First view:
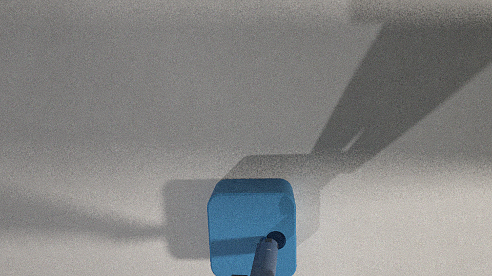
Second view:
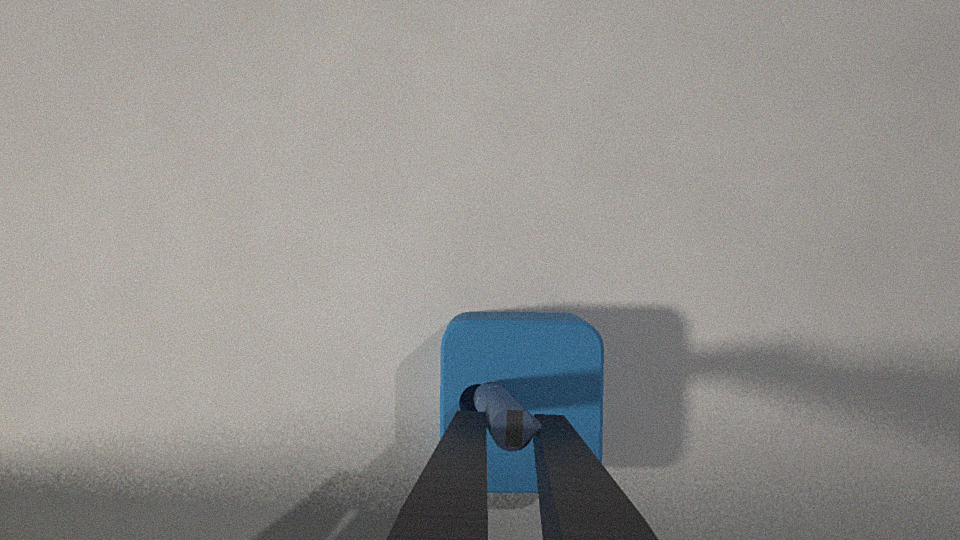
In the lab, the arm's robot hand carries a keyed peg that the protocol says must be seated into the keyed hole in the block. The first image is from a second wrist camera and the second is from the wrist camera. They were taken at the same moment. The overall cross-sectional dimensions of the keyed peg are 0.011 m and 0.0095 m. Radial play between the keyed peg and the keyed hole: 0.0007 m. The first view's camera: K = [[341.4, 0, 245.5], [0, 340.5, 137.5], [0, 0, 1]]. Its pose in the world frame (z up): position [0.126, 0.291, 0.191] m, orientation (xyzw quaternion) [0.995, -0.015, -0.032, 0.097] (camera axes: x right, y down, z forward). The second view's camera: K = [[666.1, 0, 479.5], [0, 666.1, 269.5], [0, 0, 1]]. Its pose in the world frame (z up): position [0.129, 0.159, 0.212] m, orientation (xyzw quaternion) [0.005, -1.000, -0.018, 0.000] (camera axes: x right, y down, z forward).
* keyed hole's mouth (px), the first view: (275, 240)
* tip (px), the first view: (269, 246)
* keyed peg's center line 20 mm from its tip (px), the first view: (265, 270)
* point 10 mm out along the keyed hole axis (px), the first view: (276, 250)
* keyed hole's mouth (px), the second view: (478, 403)
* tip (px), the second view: (490, 398)
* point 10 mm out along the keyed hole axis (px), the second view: (478, 411)
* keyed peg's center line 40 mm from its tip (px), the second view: (511, 427)
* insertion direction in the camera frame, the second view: [0.00, -0.04, 1.00]
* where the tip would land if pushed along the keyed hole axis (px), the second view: (490, 396)
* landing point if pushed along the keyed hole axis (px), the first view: (269, 243)
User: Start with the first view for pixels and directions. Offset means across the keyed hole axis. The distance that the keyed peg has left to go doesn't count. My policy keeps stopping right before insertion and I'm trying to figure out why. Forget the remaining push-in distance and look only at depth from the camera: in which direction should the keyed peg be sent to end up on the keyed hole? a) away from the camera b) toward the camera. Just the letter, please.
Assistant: b
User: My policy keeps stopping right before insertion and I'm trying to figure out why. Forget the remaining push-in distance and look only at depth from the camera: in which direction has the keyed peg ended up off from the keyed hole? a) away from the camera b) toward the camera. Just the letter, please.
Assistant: a
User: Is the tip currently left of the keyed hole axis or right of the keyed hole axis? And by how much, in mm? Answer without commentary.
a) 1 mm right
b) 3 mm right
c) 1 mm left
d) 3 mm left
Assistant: d
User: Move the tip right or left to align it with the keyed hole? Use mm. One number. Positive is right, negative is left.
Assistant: 3
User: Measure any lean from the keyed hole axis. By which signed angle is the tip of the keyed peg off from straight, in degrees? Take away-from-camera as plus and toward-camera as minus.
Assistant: -4°
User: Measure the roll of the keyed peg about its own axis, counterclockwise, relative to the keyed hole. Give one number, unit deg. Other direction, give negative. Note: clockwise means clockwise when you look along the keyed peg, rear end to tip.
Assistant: -2
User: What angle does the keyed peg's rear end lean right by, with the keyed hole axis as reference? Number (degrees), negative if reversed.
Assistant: -6
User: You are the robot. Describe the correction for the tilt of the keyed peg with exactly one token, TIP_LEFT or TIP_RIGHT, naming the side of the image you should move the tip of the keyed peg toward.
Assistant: TIP_LEFT
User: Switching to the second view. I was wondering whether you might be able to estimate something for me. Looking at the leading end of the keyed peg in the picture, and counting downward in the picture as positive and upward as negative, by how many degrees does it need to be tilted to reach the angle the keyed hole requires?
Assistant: -4°
